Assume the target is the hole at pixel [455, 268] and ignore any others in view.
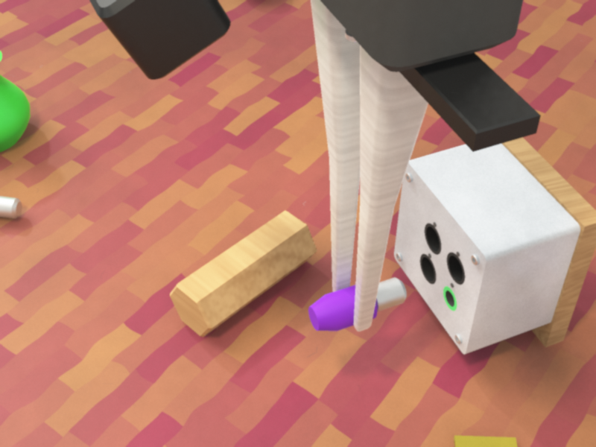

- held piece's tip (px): (401, 289)
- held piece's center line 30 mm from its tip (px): (329, 313)
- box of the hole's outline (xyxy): [448, 255, 463, 281]
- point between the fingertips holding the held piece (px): (351, 310)
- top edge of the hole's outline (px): (451, 255)
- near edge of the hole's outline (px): (461, 266)
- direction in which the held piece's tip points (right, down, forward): [0.92, -0.27, 0.29]
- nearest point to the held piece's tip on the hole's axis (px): (393, 289)
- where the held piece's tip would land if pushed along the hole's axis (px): (465, 267)
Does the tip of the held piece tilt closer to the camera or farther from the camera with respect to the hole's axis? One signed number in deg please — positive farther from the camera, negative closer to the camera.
0
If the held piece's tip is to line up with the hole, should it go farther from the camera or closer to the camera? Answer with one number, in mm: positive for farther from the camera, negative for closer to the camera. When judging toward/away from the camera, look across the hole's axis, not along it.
8
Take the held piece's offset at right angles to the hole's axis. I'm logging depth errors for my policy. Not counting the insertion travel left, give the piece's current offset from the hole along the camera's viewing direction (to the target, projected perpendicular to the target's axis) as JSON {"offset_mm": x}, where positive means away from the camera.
{"offset_mm": -8}
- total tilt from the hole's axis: 0 degrees
